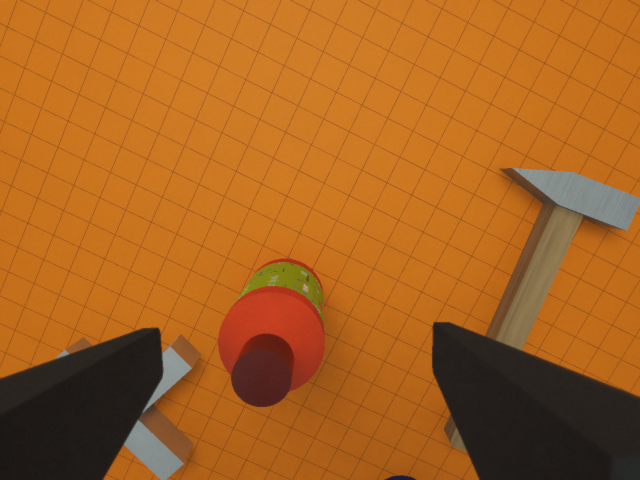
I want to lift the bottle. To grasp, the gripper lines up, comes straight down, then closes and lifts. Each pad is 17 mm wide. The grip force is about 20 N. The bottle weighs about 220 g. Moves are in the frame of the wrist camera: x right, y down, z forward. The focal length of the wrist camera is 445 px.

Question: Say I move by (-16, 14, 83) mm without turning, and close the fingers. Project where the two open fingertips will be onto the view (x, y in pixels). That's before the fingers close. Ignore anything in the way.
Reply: (188, 339) and (361, 335)

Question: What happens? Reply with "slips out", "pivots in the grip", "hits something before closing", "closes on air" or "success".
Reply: success

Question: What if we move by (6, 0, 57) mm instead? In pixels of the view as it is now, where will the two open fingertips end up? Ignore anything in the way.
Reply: (218, 320) and (414, 316)

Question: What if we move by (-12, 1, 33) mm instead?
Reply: (161, 333) and (381, 329)

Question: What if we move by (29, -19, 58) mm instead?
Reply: (268, 279) and (462, 275)

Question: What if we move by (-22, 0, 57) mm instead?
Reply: (157, 320) and (352, 316)
